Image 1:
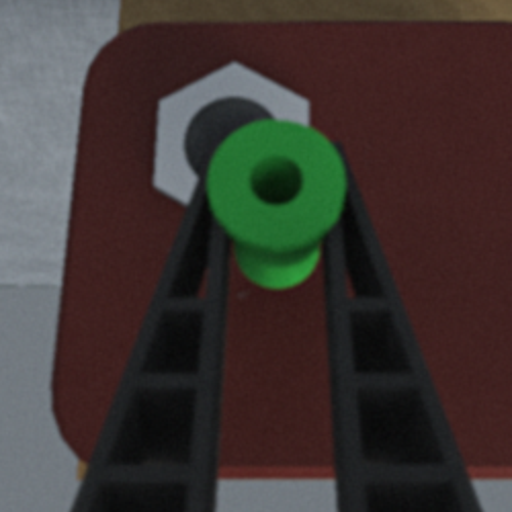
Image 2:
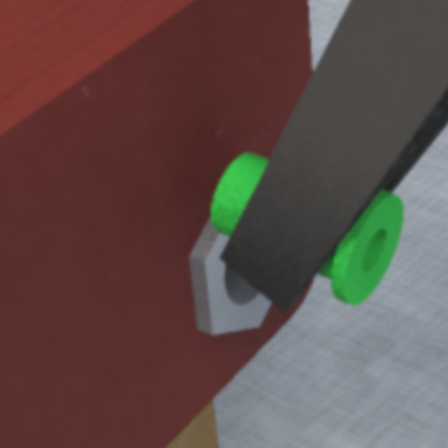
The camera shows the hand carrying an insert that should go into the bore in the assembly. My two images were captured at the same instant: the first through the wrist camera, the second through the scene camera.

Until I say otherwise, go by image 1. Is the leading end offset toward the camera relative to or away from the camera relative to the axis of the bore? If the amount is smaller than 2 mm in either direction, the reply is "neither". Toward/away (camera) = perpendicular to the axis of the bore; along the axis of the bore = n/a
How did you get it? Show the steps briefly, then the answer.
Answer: Image 1: leading end at (276, 245), bore at (232, 142)
Image 2: leading end at (236, 193), bore at (253, 256)
Let g be the gap along the axis, d the offset away from image 1's camera, and s the offset to the right in image 1
s ≈ 4.8 mm
In image 1 it looks -15.2 mm out along the axis: 0.33 g + 0.94 d - 0.05 s = -15.2
In image 2 it looks -4.9 mm out along the axis: 0.88 g + 0.35 d - 0.32 s = -4.9
Solving: g = 2.9 mm, d = -16.9 mm
Answer: toward
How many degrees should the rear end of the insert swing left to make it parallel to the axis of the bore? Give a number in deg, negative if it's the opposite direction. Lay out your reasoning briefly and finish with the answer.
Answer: Leading end at (276, 245)
20 mm back along its center line: (276, 187)
If it were straight, that would be at (275, 208)
The difference has a component of 3.0 px right
At about 8.32 px/mm, that's 3.0 / 8.32 = 0.4 mm
Its rear end leans asin(0.4 / 20) = 1° that way, so its leading end points left
Answer: 1
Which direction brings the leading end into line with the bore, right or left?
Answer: left
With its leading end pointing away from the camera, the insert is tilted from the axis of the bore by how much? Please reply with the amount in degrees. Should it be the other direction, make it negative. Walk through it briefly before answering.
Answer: If it were straight, the insert would be seen about 12° from end-on
It's seen about 20° from end-on
Its rear end leans 20 - 12 = 8° away from the camera, so its leading end points toward the camera
Answer: -8
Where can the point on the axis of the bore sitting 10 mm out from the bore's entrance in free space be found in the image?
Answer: (229, 119)
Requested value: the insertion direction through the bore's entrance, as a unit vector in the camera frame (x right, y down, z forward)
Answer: [0.00, 0.44, 0.90]
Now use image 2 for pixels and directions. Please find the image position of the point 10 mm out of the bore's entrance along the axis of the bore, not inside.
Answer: (310, 274)
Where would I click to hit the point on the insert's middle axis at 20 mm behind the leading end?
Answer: (359, 244)
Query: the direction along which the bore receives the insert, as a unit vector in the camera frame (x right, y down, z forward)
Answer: [-0.91, -0.24, 0.35]
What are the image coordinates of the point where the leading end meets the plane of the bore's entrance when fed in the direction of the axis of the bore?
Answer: (218, 188)
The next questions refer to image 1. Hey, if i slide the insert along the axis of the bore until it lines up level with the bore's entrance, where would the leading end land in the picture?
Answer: (276, 249)
